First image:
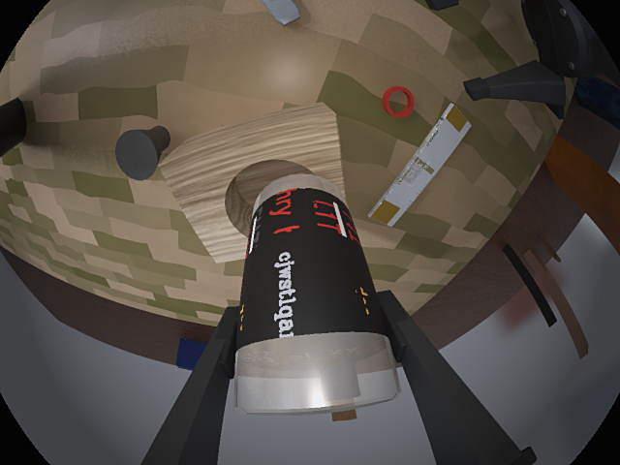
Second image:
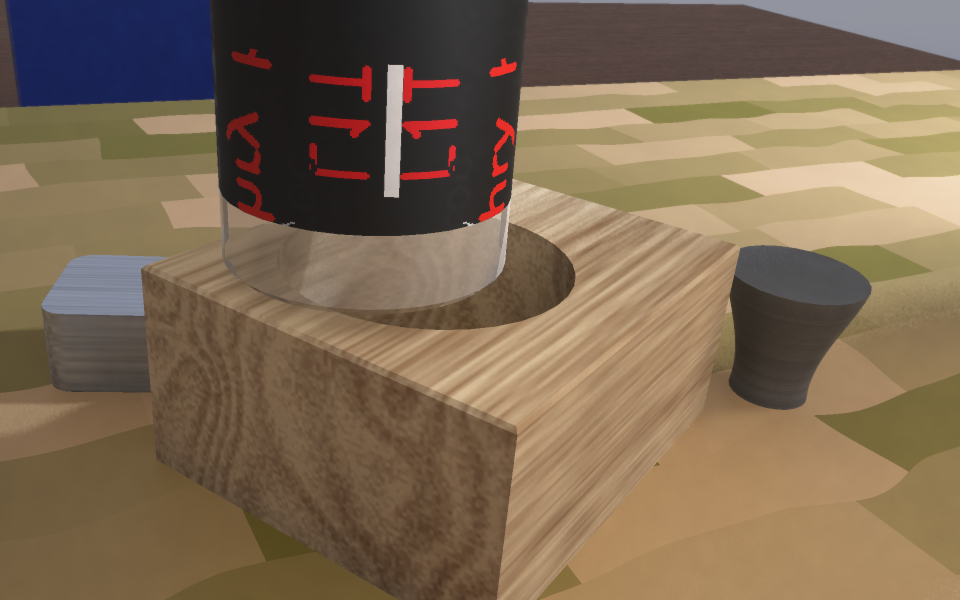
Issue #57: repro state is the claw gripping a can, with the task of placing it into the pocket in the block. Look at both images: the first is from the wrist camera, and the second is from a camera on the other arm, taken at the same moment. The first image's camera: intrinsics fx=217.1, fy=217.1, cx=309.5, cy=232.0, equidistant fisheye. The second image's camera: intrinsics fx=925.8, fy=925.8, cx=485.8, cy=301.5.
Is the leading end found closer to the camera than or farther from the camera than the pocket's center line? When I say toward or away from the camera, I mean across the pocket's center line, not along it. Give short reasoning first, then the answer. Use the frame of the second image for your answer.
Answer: The second image: leading end at (366, 258), pocket at (428, 259)
The first image: leading end at (300, 213), pocket at (276, 208)
Let g be the gap along the axis, d the offset away from the second image's camera, and s the offset to the right in the second image
s ≈ -14.4 mm
In the second image it looks -0.7 mm out along the axis: 0.92 g + 0.4 d + 0.01 s = -0.7
In the first image it looks 16.6 mm across the axis (right is positive): -0.58 d - 0.81 s = 16.6
Solving: g = 3.1 mm, d = -8.5 mm
Answer: closer

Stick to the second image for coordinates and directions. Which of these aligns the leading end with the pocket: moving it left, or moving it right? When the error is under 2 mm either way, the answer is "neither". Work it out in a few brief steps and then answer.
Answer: Leading end at (366, 258), pocket at (428, 259)
Gap along the axis ≈ 3.2 mm
Pushed straight in, it lands at (365, 270)
Its miss has a component of 61.7 px left
Scale that way ≈ 4.27 px/mm
Offset = 61.7 / 4.27 = 14.4 mm
Answer: right

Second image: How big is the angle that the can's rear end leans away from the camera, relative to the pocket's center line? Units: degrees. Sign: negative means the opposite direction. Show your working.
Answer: If it were straight, the can would be seen about 66° from end-on
It's seen about 68° from end-on
Its rear end leans 68 - 66 = 2° farther from the camera, so its leading end points closer to the camera
Answer: 2

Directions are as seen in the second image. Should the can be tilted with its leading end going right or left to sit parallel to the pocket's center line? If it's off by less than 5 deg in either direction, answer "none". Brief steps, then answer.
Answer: Leading end at (366, 258)
50 mm back along its center line: (371, 33)
If it were straight, that would be at (374, 35)
The difference has a component of 3.6 px left
At about 4.9 px/mm, that's 3.6 / 4.9 = 0.7 mm
Its rear end leans asin(0.7 / 50) = 1° that way, so its leading end points right
Answer: none
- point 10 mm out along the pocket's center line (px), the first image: (275, 217)
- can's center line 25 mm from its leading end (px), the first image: (302, 240)
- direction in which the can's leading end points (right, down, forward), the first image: [-0.08, -0.69, 0.72]
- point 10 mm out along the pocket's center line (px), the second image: (431, 220)
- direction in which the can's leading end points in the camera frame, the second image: [-0.07, 0.91, 0.42]
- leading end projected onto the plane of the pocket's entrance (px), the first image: (300, 211)

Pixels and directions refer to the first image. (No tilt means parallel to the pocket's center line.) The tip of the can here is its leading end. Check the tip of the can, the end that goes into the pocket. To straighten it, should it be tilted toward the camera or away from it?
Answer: Away from it
